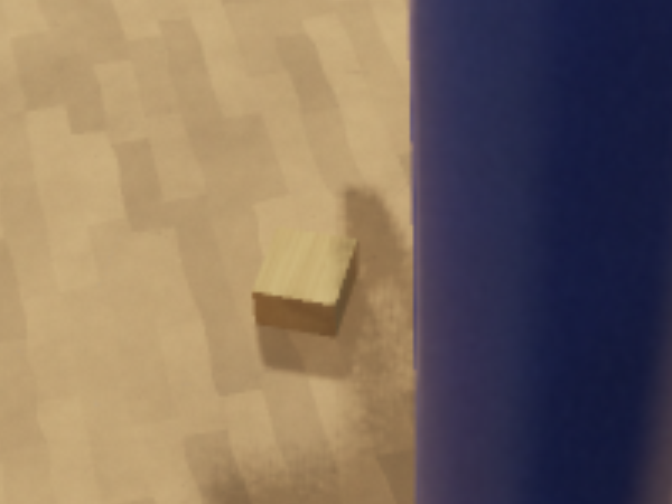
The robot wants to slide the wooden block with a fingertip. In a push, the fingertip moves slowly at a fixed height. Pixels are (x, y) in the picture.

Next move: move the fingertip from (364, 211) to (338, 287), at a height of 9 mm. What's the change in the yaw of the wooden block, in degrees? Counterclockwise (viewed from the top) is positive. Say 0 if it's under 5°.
-29

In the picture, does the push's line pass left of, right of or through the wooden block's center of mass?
Right of it

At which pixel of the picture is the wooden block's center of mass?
(306, 281)
